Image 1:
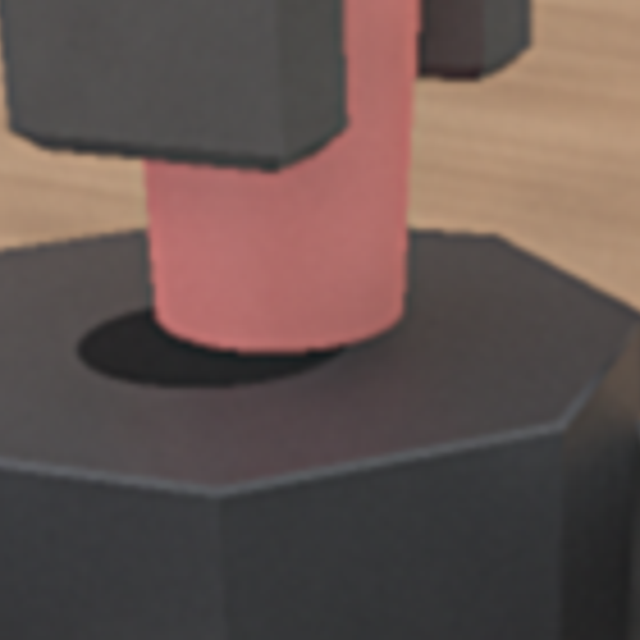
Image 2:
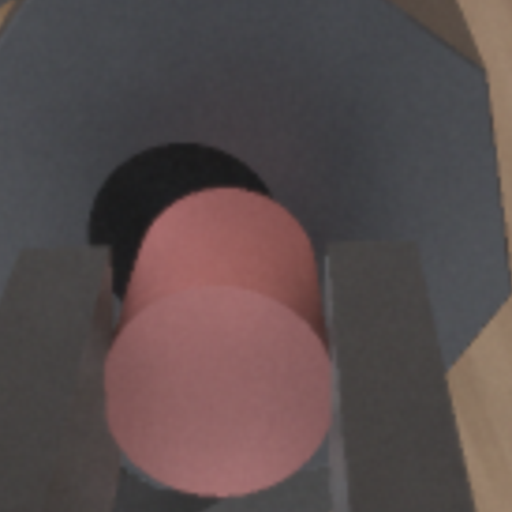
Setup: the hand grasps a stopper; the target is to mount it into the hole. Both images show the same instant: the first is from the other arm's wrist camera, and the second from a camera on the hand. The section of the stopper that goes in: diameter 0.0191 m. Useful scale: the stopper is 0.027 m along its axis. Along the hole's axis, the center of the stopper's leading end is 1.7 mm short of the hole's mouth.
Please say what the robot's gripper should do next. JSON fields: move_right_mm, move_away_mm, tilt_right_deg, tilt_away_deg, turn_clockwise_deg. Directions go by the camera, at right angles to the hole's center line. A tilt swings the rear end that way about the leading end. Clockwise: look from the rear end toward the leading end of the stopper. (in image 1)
{"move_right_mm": -5.0, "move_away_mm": -1.7, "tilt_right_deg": -1, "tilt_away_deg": 1, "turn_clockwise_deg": 0}
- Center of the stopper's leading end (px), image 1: (279, 308)
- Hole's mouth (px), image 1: (211, 341)
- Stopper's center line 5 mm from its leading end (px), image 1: (278, 241)
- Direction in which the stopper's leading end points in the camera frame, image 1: [0.02, 0.91, 0.41]
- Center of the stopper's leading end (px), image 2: (226, 272)
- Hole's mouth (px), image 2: (185, 236)
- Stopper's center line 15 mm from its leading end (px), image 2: (222, 336)
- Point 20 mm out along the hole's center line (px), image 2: (174, 315)
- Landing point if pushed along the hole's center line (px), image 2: (227, 265)
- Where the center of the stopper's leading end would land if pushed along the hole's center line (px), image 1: (280, 330)
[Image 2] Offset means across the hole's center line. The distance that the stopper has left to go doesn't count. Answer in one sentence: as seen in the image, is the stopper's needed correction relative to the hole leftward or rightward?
Its needed correction is leftward.
